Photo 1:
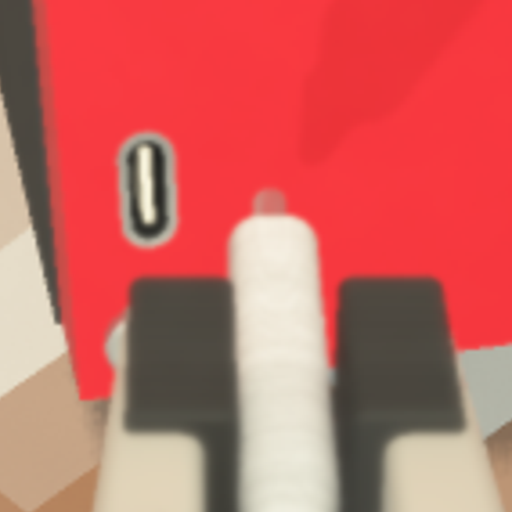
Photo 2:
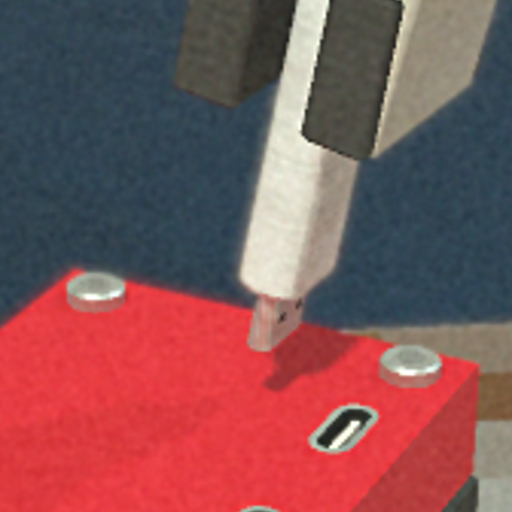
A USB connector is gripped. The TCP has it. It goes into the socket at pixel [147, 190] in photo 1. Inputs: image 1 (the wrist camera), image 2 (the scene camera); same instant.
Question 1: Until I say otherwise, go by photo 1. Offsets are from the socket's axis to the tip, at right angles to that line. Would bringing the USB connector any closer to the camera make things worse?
No
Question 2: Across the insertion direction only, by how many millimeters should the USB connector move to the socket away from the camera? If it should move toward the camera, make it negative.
-3 mm
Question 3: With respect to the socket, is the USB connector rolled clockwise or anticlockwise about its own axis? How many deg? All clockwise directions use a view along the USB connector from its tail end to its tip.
Clockwise, 2°
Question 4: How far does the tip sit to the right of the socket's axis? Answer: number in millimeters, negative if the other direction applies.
8
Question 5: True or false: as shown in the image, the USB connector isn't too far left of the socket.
True
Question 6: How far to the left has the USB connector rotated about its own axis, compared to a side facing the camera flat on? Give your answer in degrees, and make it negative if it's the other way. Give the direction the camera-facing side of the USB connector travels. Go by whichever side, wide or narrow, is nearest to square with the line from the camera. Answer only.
-4
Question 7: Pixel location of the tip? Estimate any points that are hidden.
[269, 234]
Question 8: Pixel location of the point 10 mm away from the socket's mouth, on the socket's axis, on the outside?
[168, 251]
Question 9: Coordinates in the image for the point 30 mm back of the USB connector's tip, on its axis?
[281, 458]
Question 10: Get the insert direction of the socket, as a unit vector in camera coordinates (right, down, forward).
[-0.17, -0.57, 0.80]
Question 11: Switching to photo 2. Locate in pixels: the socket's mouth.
[344, 428]
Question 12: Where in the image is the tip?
[273, 335]
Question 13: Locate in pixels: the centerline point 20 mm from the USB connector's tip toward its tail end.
[312, 157]
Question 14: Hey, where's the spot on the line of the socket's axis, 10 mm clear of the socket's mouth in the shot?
[348, 336]
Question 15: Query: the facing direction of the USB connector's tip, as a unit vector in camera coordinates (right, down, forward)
[-0.19, 0.92, 0.35]
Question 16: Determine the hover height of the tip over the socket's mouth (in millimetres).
8 mm
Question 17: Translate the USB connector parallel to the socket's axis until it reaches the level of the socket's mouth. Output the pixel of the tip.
[270, 406]
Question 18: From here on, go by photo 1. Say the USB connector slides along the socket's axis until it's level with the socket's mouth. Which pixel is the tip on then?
[250, 187]
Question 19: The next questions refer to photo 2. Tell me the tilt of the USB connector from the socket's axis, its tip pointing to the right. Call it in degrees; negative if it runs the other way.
-9
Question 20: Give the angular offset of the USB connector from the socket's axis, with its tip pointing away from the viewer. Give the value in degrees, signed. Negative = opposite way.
3
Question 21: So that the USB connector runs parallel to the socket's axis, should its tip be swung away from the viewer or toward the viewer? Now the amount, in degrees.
Toward, 3°
